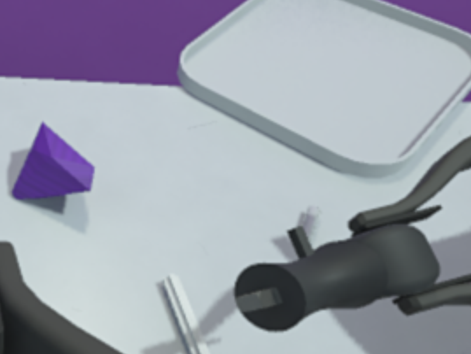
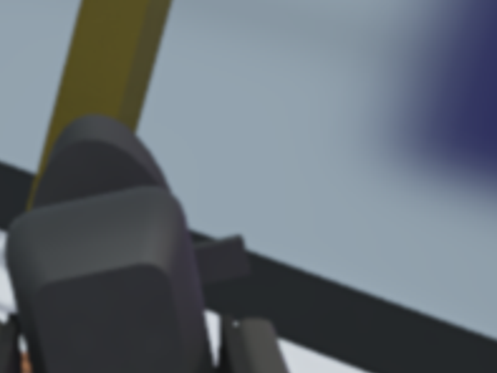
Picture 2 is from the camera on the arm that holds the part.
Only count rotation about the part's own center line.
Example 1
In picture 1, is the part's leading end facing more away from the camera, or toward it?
toward
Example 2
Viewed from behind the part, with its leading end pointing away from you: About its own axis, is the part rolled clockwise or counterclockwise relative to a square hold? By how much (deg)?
counterclockwise, 12°
